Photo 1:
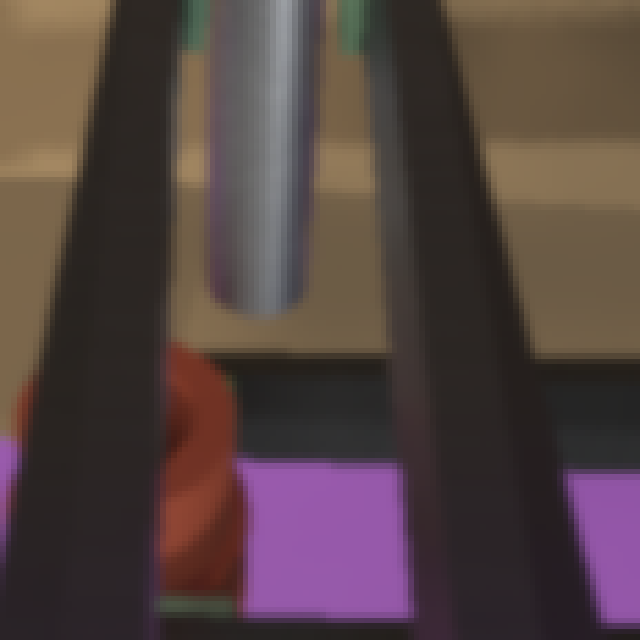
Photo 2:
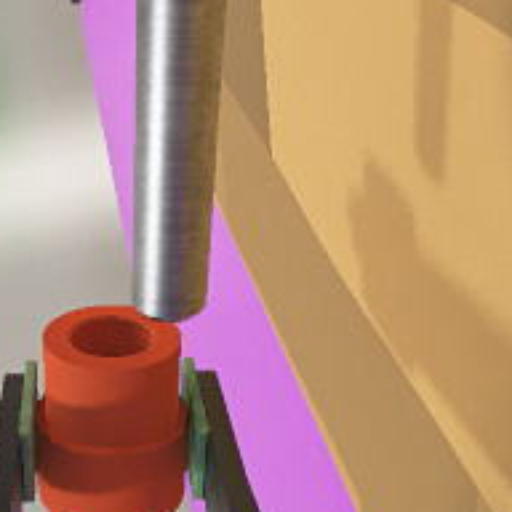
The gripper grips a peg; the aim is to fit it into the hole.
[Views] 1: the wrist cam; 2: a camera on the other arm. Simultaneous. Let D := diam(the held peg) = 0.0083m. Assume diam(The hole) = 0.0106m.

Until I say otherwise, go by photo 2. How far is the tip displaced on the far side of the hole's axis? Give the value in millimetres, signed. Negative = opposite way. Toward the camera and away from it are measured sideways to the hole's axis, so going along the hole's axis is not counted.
-9.8
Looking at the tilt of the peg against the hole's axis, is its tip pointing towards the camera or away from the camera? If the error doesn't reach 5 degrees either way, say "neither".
neither
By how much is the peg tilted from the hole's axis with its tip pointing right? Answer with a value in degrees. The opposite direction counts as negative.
0
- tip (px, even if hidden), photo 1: (256, 288)
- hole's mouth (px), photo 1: (124, 415)
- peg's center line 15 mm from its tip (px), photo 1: (262, 146)
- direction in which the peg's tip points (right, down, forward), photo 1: [-0.01, 0.83, 0.56]
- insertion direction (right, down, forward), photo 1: [-0.01, 0.83, 0.56]
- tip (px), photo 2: (168, 310)
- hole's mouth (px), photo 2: (111, 335)
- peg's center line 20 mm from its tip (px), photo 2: (175, 130)
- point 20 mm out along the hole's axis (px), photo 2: (112, 180)
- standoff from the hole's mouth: 8.4 mm
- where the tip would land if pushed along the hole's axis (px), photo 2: (165, 375)
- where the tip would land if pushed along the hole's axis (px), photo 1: (253, 361)
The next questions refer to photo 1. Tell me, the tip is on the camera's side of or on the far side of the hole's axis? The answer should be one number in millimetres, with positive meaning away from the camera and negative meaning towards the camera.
5.8
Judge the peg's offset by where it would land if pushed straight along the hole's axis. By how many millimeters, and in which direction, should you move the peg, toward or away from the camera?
5.8 mm toward the camera
